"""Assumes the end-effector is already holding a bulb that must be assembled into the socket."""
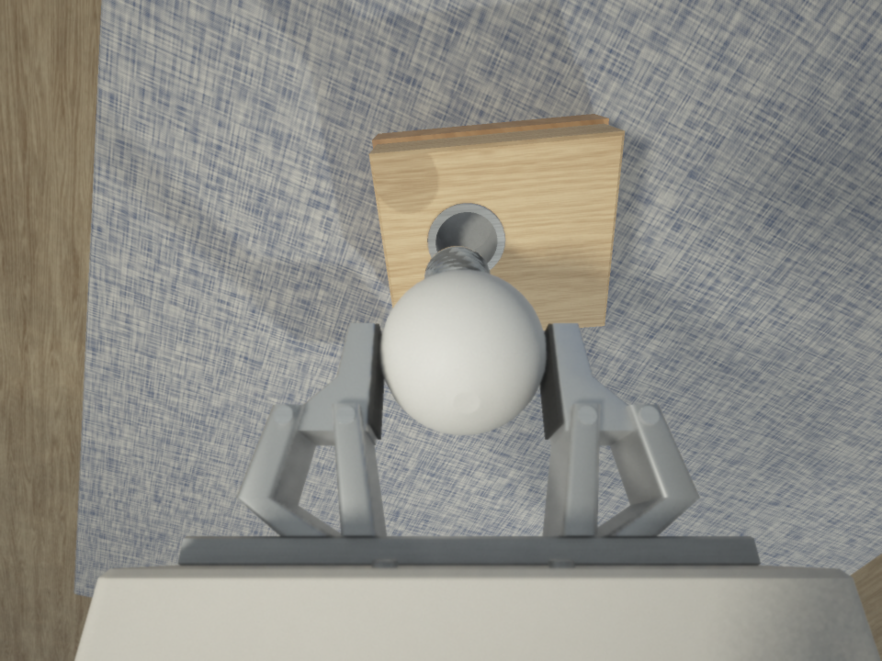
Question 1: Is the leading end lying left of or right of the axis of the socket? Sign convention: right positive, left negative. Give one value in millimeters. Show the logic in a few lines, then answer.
Leading end at [456, 275], socket at [466, 242]
Gap along the axis ≈ 30.1 mm
Pushed straight in, it lands at [454, 249]
Its miss has a component of 12.3 px left
Scale that way ≈ 2.25 px/mm
Offset = 12.3 / 2.25 = 5.5 mm
Answer: -5.5
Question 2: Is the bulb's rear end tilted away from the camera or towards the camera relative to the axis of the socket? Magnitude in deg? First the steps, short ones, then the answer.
If it were straight, the bulb would be seen about 23° from end-on
It's seen about 23° from end-on
Its rear end leans 23 - 23 = 0°
Answer: 0°
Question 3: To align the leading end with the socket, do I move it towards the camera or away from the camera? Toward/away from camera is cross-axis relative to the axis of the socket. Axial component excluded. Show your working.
Leading end at [456, 275], socket at [466, 242]
Gap along the axis ≈ 30.1 mm
Pushed straight in, it lands at [454, 249]
Its miss has a component of 5.2 px away from the camera
Scale that way ≈ 2.15 px/mm
Offset = 5.2 / 2.15 = 2.4 mm
Answer: towards
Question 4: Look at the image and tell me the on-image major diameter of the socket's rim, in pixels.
62
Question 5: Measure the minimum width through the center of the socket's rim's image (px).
59
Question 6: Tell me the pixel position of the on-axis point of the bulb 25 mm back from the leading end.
[459, 304]
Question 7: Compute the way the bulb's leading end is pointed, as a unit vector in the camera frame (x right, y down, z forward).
[0.00, -0.50, 0.87]
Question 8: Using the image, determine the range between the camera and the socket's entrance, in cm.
20.9 cm
